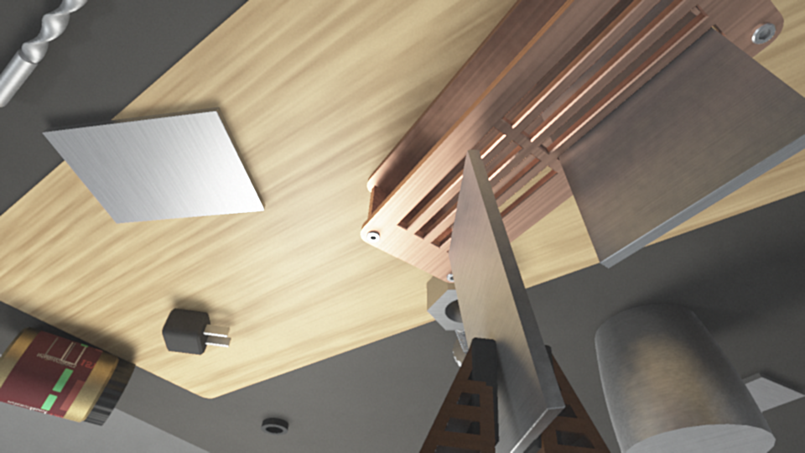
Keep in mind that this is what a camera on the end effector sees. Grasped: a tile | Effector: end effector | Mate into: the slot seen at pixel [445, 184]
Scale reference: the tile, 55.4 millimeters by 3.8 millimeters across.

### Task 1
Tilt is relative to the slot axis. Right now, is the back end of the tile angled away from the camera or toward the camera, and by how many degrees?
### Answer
Away from the camera, 7 degrees

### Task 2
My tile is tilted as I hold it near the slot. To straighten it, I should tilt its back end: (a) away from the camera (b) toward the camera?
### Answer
b

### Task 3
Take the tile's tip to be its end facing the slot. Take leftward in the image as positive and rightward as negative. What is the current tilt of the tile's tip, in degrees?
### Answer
7°

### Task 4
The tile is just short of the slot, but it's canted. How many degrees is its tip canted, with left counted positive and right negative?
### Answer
+7°

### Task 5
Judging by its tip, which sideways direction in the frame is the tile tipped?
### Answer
Left

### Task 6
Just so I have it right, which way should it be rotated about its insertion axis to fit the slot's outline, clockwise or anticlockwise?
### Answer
Clockwise

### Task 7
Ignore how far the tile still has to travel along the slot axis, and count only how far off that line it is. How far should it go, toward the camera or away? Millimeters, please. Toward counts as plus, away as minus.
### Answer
+5.8 mm

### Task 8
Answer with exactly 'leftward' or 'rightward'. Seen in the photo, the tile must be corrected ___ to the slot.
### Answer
leftward

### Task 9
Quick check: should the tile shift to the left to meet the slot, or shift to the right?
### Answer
It should shift to the left.
